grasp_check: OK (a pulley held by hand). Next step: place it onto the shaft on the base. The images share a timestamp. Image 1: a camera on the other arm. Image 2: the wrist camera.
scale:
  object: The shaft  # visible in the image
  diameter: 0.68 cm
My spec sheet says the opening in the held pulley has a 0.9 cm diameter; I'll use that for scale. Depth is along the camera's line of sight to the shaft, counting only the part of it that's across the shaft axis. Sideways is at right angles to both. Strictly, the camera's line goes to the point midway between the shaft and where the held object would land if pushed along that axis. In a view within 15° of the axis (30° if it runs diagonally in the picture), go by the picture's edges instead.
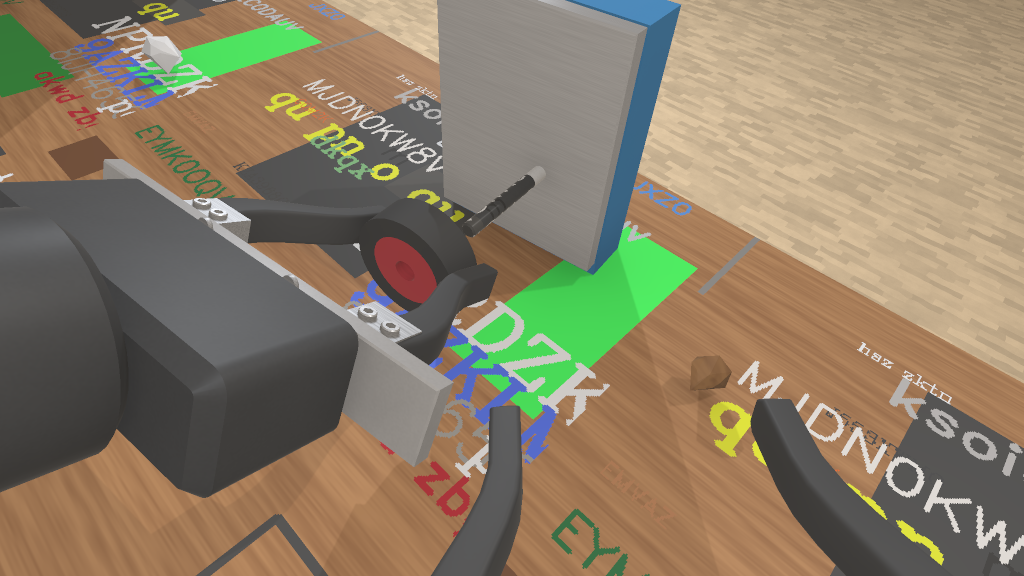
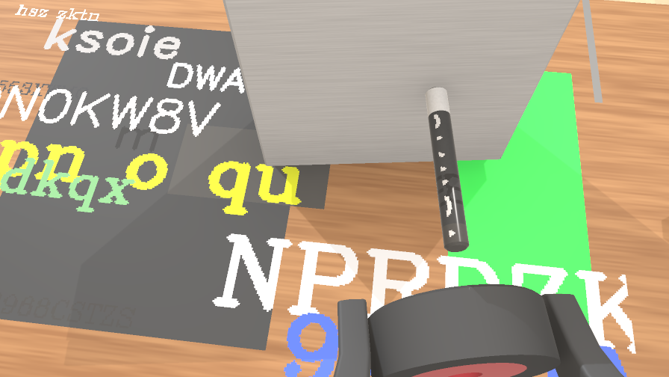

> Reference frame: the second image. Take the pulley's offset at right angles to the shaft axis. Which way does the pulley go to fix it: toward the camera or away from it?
Away from the camera, 2 mm.
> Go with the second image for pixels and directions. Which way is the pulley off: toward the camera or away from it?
Toward the camera, 2 mm.
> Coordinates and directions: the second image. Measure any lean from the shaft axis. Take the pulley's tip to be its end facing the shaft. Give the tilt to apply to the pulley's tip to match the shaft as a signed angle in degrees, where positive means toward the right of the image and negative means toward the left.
+4°
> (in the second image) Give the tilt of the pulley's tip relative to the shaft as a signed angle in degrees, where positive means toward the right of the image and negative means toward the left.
-4°
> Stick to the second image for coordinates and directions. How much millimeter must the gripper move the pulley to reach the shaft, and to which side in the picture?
3 mm to the right
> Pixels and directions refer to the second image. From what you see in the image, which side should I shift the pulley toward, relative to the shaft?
The right
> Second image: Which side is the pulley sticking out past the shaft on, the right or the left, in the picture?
left
